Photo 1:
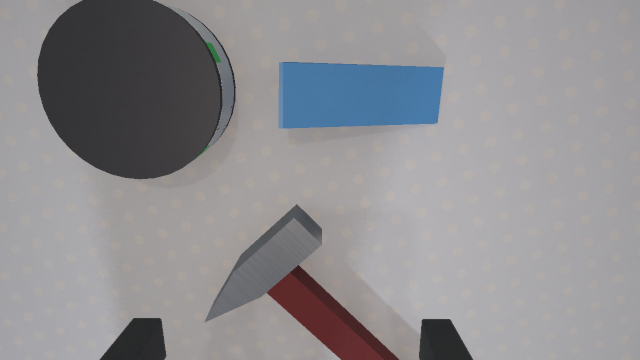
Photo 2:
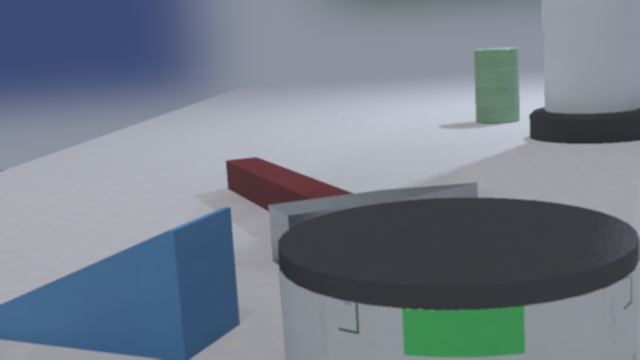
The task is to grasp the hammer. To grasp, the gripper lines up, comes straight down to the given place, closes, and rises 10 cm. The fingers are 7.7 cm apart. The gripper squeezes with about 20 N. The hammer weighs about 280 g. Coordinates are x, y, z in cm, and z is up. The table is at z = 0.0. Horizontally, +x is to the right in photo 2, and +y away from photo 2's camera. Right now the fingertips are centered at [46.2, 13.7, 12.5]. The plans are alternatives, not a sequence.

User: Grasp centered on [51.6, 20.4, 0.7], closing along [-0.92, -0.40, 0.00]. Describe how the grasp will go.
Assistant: A finger hits the hammer on the way in.

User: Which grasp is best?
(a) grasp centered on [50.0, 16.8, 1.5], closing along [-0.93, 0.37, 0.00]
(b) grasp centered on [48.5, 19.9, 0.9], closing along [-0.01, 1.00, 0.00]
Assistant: (a)

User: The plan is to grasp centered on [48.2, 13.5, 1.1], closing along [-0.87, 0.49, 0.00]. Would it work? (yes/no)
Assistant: no
